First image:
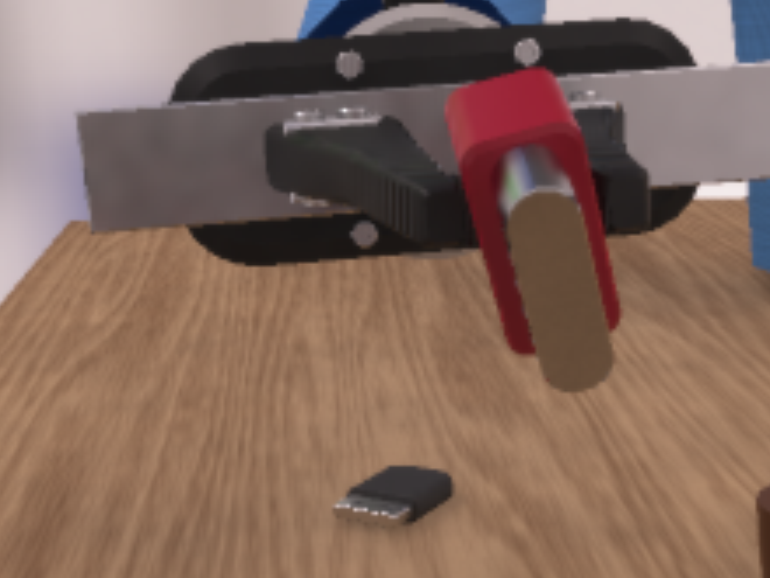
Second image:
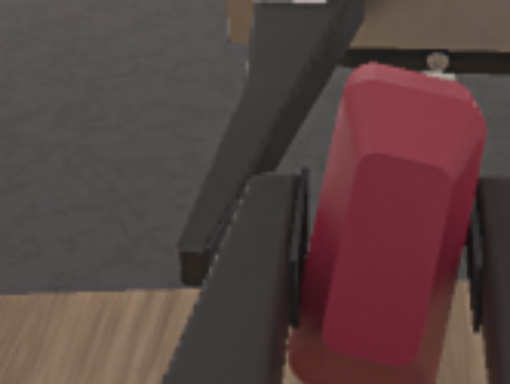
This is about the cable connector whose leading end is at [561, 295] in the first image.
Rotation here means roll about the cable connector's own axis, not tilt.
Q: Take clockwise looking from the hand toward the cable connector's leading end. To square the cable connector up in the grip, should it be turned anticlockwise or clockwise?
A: Anticlockwise

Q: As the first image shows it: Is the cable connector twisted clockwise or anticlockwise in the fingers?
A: Anticlockwise

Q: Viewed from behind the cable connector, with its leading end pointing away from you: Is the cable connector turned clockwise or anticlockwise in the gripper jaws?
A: Clockwise

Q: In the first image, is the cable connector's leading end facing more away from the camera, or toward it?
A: Toward
